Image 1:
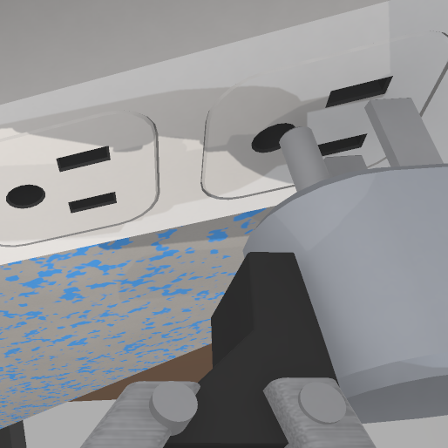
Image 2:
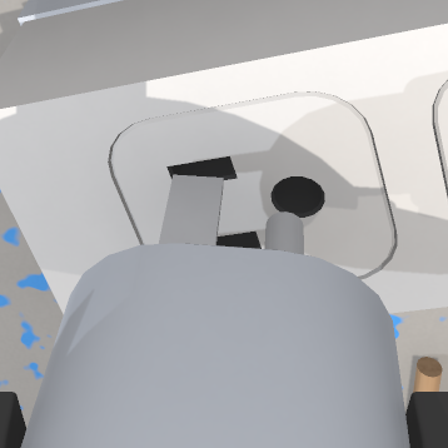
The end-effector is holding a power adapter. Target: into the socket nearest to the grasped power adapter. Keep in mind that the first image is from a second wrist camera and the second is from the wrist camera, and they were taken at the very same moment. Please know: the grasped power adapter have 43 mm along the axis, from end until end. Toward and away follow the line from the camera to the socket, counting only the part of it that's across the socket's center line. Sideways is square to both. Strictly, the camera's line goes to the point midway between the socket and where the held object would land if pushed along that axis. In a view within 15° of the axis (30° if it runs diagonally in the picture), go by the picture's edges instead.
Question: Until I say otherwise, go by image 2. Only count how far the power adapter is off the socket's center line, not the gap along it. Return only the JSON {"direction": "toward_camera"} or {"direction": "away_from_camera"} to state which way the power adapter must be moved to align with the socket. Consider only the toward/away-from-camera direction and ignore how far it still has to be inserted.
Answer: {"direction": "toward_camera"}
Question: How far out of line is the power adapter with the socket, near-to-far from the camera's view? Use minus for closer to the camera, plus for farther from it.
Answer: +1 mm
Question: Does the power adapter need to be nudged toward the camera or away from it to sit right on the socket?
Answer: Toward it
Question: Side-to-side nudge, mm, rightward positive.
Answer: 2 mm
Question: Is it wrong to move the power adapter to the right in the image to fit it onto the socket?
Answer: No
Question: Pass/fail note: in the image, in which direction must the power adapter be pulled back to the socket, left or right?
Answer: Right
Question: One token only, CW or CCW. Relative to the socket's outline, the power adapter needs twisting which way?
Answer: CCW
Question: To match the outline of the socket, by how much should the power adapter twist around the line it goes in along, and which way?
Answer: Anticlockwise, 16°.
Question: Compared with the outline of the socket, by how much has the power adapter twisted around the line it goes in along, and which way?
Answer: Clockwise, 16°.
